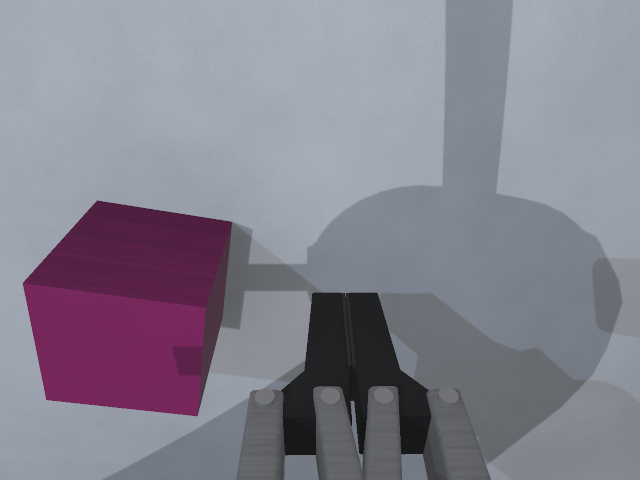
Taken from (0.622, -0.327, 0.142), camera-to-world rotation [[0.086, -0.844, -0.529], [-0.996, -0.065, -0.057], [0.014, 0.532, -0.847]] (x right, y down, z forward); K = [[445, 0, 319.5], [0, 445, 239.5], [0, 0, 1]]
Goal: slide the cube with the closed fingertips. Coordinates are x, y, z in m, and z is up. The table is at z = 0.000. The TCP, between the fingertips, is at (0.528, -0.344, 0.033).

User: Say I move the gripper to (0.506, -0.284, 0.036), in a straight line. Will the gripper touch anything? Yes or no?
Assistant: Yes

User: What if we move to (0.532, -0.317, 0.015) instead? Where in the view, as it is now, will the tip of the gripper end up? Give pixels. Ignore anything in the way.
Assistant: (264, 265)

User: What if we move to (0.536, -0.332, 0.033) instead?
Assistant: (309, 288)

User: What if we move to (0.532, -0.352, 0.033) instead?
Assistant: (370, 302)

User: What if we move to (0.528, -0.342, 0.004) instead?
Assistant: (334, 260)

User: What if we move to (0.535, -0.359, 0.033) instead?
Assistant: (394, 297)
